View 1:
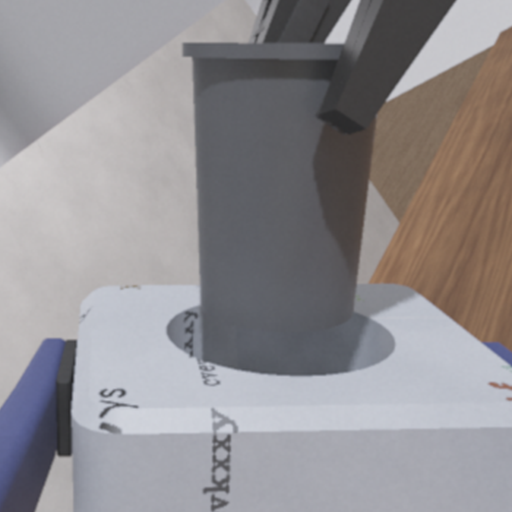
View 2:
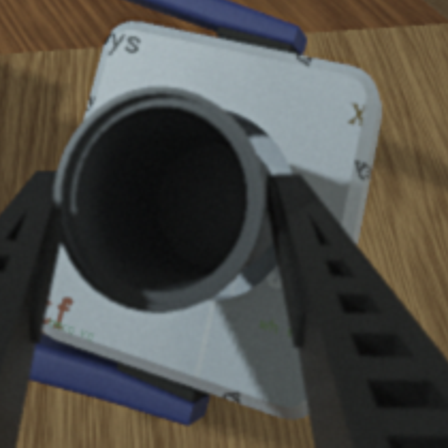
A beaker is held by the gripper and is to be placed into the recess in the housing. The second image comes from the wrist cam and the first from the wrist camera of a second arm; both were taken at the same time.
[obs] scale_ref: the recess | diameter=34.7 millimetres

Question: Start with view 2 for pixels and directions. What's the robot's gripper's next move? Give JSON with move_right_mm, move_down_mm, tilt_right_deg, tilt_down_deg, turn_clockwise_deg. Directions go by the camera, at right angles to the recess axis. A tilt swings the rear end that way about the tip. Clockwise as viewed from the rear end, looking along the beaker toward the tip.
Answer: {"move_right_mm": -3.0, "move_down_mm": -0.9, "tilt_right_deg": 0, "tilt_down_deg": 0, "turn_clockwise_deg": 0}
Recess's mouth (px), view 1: (278, 331)
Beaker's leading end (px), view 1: (275, 306)
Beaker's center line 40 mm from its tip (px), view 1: (286, 45)
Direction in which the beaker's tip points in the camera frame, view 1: [-0.01, 0.98, 0.21]
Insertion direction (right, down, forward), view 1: [-0.01, 0.98, 0.21]
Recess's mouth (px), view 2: (203, 201)
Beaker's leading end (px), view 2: (215, 205)
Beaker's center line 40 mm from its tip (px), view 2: (155, 195)
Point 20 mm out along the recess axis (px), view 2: (176, 196)
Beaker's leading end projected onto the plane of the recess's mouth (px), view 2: (219, 205)
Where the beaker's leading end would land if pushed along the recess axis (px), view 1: (274, 325)
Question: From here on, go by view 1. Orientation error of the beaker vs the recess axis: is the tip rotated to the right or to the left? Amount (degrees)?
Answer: 0.0 degrees
